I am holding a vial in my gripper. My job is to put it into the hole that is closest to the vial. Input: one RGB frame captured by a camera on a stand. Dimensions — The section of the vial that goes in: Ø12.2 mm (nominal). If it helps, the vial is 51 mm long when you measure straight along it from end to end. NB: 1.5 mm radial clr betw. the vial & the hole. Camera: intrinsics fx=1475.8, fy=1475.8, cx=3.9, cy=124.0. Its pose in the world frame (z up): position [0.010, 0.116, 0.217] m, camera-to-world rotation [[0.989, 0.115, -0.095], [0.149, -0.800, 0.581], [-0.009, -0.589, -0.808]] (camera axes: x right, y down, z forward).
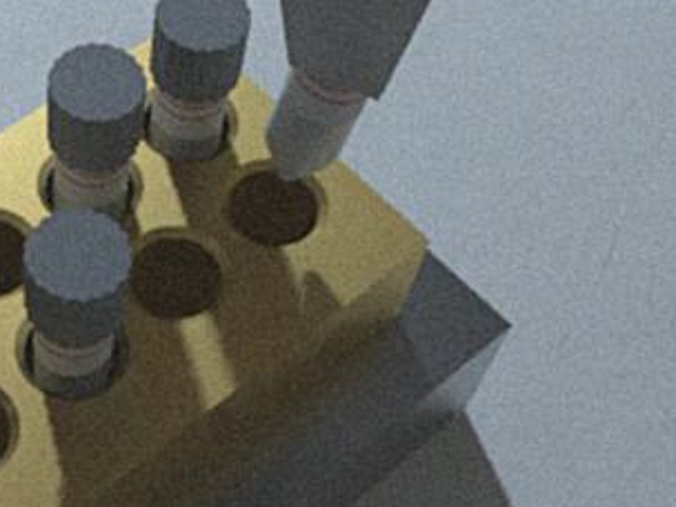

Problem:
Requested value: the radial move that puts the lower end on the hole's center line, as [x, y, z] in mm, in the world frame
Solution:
[-0.8, -0.3, 0.0]
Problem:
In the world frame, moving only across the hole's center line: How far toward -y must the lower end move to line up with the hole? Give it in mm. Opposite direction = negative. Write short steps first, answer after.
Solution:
Move to the right ≈ -0.8 mm, along [0.99, -0.16, 0.00]
Move further from the camera ≈ -0.4 mm, along [0.16, 0.99, 0.00]
y: -0.8 × -0.16 + -0.4 × 0.99 = -0.3 mm
Answer: 0.3
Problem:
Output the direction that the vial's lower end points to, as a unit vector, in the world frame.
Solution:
[-0.08, 0.07, -0.99]
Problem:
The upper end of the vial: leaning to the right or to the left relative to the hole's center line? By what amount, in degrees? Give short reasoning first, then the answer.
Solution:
Lower end at (287, 173)
20 mm back along its center line: (317, 107)
If it were straight, that would be at (306, 98)
The difference has a component of 12.5 px to the right
At about 6.76 px/mm, that's 12.5 / 6.76 = 1.8 mm
Its upper end leans asin(1.8 / 20) = 5° that way, so its lower end points to the left
Answer: Right, 5 degrees
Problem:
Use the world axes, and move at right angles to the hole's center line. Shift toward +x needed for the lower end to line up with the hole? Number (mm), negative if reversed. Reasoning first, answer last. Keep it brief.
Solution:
Move to the right ≈ -0.8 mm, along [0.99, -0.16, 0.00]
Move further from the camera ≈ -0.4 mm, along [0.16, 0.99, 0.00]
x: -0.8 × 0.99 + -0.4 × 0.16 = -0.9 mm
Answer: -0.9
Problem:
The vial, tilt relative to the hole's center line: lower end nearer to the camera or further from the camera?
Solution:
Further
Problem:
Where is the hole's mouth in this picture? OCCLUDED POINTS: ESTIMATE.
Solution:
(274, 202)
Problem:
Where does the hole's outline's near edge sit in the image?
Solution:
(265, 240)
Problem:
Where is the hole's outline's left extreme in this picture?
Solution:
(229, 191)
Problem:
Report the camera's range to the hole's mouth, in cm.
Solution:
25.0 cm
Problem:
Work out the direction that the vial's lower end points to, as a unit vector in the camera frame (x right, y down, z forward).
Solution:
[-0.06, 0.52, 0.85]
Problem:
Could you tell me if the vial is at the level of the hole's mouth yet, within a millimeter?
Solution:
No
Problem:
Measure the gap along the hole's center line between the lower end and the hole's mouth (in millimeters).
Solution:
8.6 mm
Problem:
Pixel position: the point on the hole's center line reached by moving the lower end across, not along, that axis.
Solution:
(282, 174)
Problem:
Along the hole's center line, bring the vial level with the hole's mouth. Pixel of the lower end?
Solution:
(279, 202)
